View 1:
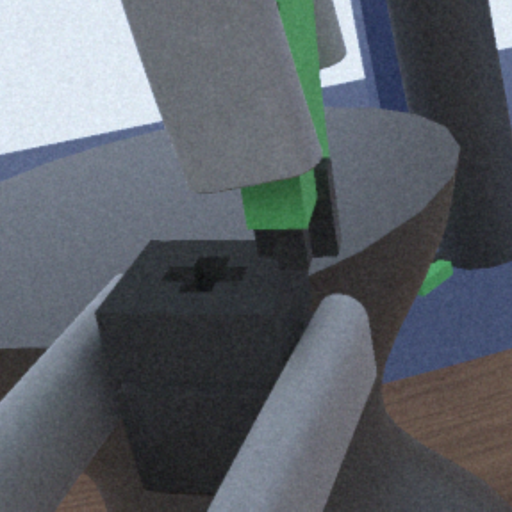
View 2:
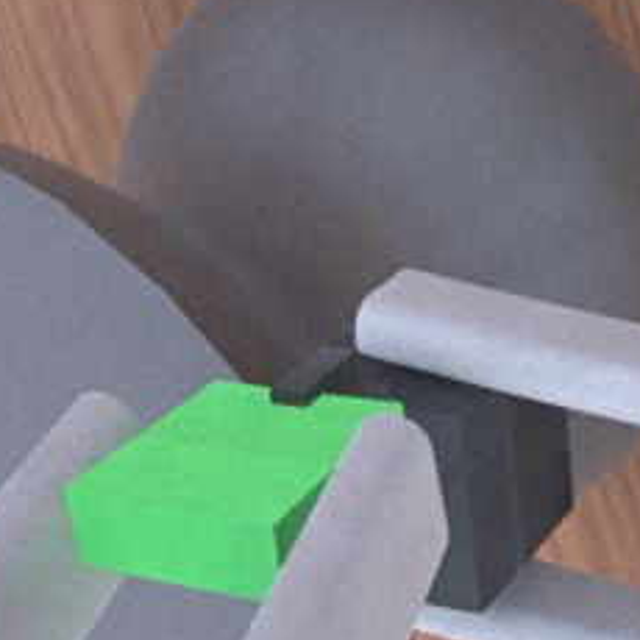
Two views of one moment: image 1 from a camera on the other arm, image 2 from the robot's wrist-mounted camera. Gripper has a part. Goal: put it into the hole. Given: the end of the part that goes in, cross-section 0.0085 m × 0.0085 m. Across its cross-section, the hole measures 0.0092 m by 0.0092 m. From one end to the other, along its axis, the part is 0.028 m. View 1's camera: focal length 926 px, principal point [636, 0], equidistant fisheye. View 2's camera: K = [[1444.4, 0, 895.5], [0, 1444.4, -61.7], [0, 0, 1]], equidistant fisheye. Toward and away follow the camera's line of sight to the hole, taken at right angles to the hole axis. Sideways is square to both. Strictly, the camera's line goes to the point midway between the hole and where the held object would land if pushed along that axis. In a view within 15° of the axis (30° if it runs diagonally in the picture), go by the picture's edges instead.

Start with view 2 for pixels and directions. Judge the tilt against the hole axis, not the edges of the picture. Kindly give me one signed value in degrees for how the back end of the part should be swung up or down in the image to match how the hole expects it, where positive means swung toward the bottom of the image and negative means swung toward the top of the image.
-3°
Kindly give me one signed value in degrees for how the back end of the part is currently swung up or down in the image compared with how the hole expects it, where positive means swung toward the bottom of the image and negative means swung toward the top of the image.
+3°
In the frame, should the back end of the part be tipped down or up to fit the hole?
up
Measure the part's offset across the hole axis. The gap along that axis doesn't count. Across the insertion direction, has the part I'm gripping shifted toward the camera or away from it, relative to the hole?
It has shifted toward the camera.
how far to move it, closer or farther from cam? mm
farther, 8 mm
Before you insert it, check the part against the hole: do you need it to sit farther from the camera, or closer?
Farther
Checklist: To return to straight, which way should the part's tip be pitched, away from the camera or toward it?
The tip should be pitched 4° toward the camera.
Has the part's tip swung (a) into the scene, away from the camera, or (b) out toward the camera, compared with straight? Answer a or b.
a
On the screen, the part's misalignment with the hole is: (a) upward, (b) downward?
(a) upward
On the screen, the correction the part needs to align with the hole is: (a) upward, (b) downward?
(b) downward
